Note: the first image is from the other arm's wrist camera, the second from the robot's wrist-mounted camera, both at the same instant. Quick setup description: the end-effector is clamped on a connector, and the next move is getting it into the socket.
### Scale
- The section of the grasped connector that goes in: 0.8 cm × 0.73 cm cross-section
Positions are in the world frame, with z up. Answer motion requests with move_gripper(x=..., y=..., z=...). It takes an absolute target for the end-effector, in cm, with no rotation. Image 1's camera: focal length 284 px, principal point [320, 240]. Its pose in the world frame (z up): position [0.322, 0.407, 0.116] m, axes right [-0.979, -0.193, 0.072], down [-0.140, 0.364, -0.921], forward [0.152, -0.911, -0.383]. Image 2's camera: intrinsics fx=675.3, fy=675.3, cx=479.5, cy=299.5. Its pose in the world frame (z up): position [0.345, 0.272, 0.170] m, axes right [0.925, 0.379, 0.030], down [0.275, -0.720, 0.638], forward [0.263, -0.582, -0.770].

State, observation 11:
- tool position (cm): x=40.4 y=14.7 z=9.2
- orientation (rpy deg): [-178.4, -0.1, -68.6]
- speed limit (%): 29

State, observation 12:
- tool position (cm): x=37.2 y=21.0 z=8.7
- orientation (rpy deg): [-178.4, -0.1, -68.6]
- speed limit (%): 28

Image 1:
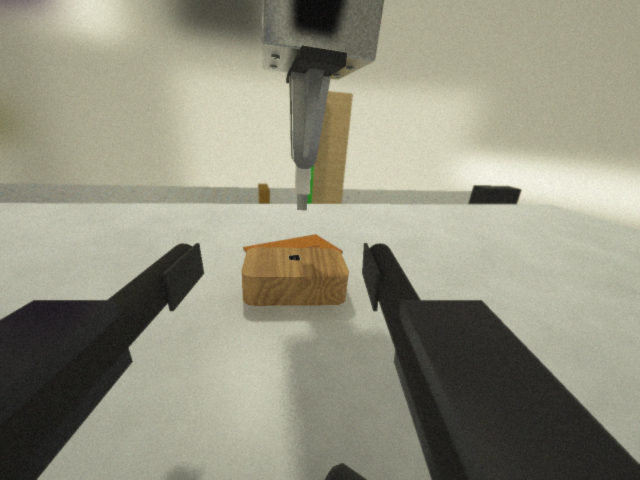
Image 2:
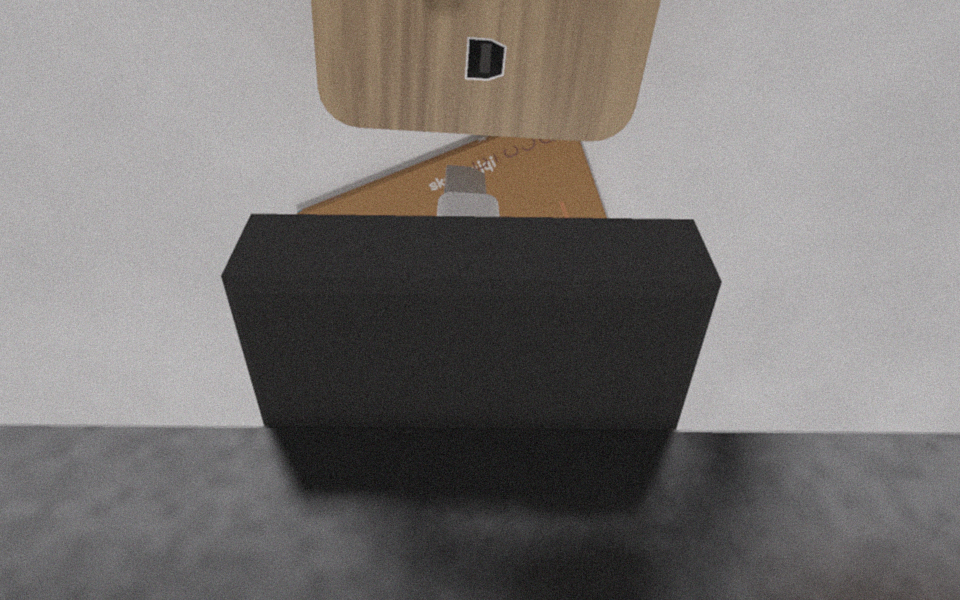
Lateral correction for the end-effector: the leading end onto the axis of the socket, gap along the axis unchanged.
move_gripper(x=37.3, y=22.2, z=8.7)

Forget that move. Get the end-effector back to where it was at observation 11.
move_gripper(x=40.4, y=14.7, z=9.2)

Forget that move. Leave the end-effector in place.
move_gripper(x=37.2, y=21.0, z=8.7)
